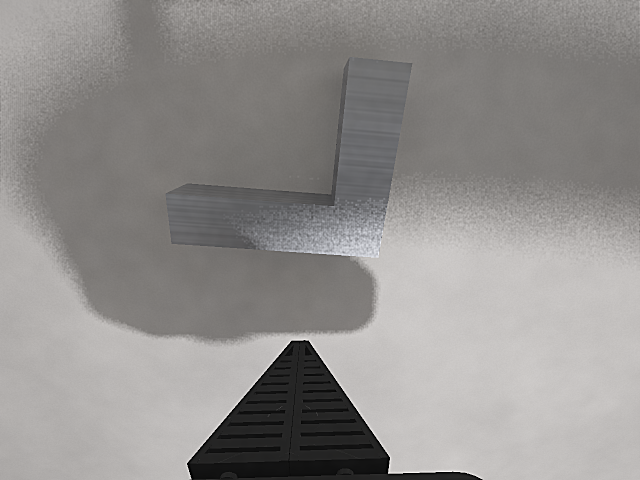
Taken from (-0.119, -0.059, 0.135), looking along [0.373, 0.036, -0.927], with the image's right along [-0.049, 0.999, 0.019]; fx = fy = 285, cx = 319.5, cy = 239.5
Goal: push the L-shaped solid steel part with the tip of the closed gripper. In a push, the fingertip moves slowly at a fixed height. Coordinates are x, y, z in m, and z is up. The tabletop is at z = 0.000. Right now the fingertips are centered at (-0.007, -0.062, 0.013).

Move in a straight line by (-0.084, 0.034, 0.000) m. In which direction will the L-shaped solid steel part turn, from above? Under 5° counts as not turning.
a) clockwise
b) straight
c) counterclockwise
c

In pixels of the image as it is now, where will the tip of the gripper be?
(382, 195)

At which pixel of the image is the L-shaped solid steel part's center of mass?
(309, 191)
